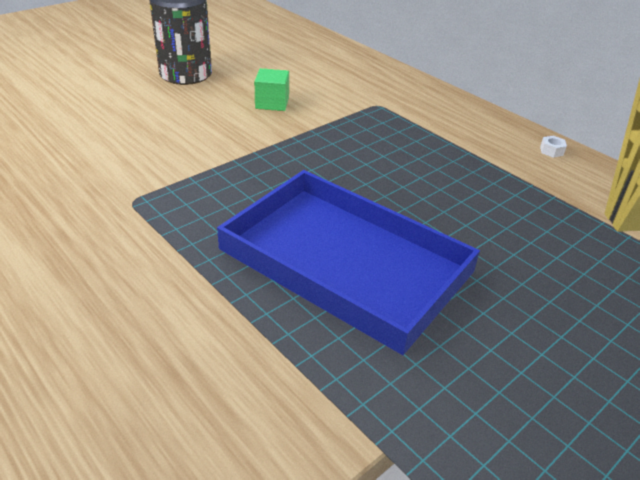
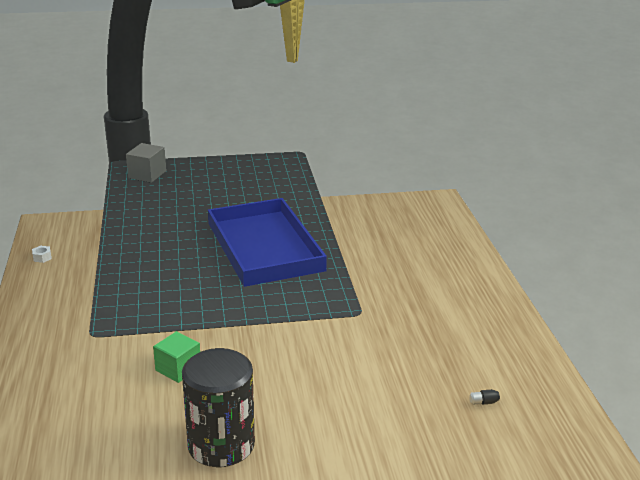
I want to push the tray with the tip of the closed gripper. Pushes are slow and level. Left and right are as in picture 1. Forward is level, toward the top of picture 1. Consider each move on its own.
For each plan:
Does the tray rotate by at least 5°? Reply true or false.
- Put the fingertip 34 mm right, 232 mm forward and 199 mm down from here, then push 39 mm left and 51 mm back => true
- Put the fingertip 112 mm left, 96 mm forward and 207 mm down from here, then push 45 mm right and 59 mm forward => true
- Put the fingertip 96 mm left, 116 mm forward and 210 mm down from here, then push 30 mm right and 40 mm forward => true
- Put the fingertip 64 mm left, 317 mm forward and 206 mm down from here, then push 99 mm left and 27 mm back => true
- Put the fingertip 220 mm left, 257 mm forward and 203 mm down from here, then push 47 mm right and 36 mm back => true
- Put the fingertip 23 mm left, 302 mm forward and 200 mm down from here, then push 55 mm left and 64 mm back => false
